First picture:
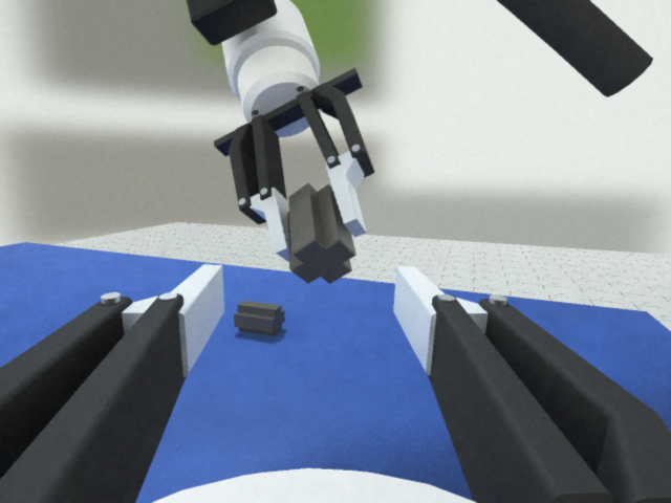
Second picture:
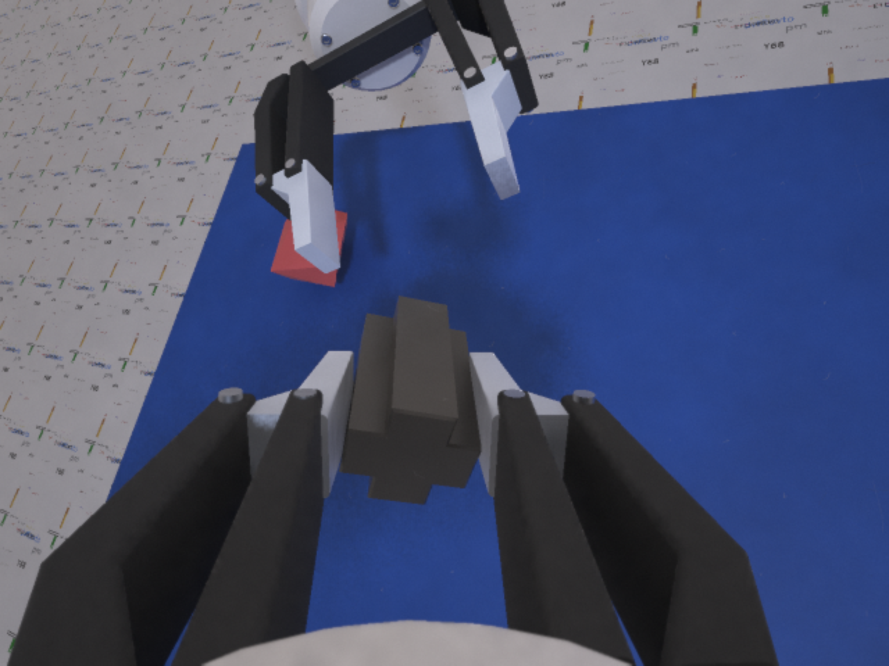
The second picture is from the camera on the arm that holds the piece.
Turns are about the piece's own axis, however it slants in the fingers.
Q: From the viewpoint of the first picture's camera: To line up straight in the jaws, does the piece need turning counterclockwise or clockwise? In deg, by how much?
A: 11.9° clockwise
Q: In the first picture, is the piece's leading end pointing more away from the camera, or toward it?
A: Toward
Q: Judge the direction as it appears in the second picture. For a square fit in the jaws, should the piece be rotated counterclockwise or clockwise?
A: Counterclockwise
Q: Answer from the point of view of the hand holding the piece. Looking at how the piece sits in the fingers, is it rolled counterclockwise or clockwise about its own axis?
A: Clockwise
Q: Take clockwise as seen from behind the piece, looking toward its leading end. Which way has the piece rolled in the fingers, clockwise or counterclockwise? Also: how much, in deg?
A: 11.9° clockwise
